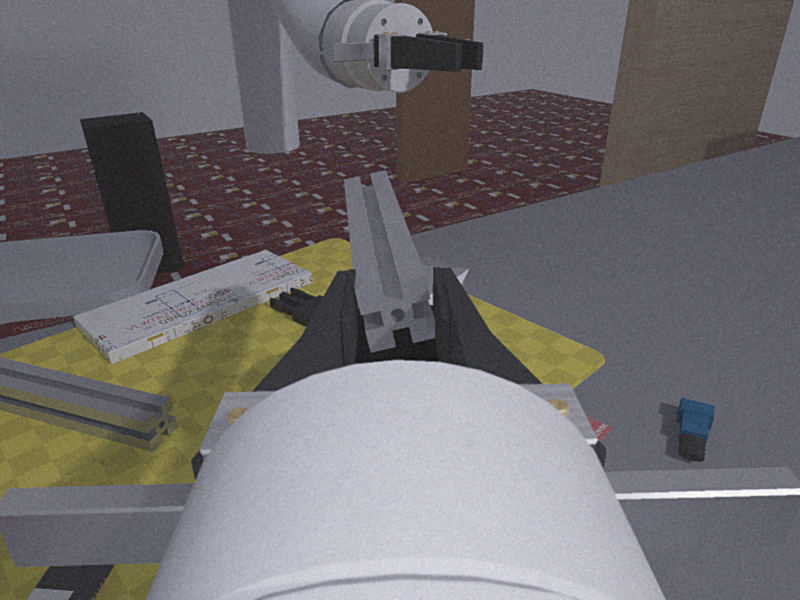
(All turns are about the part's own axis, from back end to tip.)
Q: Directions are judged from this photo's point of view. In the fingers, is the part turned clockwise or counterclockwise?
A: counterclockwise

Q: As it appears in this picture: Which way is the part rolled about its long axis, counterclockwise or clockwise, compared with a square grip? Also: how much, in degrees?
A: counterclockwise, 10°

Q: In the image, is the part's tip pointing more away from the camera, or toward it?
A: away
